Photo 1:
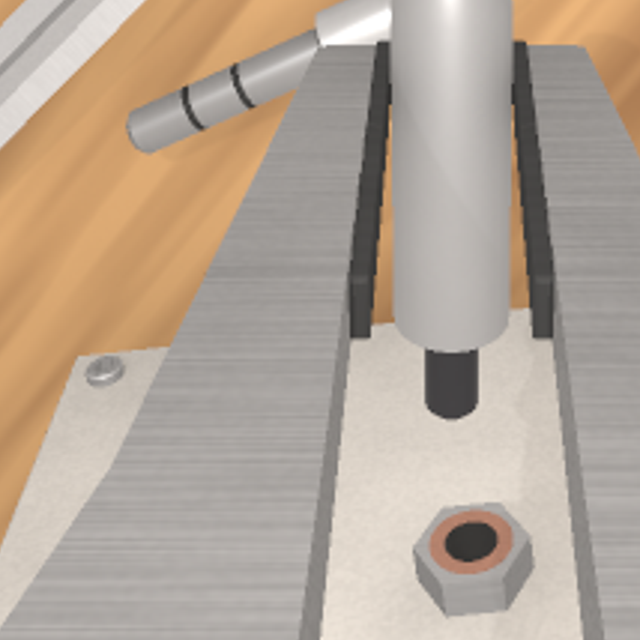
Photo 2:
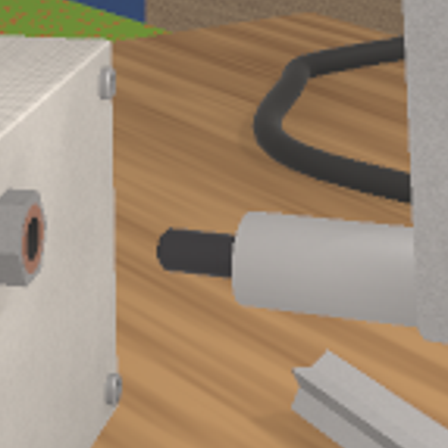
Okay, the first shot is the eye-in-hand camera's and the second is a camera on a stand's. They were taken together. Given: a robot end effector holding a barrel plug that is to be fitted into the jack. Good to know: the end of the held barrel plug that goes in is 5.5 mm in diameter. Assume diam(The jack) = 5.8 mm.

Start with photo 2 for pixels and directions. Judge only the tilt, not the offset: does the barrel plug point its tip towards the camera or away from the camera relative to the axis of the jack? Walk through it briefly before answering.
If it were straight, the barrel plug would be seen about 77° from end-on
It's seen about 70° from end-on
Its rear end leans 77 - 70 = 7° towards the camera, so its tip points away from the camera
Answer: Away
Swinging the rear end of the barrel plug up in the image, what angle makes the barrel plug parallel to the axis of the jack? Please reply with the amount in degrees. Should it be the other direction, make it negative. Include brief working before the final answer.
Tip at [162, 248]
30 mm back along its center line: [401, 275]
If it were straight, that would be at [407, 267]
The difference has a component of 8.3 px down in the image
At about 8.34 px/mm, that's 8.3 / 8.34 = 1.0 mm
Its rear end leans asin(1.0 / 30) = 2° that way, so its tip points up in the image
Answer: 2
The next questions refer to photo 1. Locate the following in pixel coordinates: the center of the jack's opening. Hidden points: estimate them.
[471, 541]
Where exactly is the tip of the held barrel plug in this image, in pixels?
[451, 407]
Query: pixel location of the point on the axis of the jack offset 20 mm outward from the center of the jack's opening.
[448, 382]
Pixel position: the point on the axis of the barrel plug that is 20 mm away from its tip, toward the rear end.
[451, 238]
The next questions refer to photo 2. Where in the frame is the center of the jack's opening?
[32, 238]
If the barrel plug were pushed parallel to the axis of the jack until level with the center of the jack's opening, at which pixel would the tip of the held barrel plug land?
[32, 238]
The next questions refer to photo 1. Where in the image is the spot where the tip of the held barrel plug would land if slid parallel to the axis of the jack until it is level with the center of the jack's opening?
[470, 541]
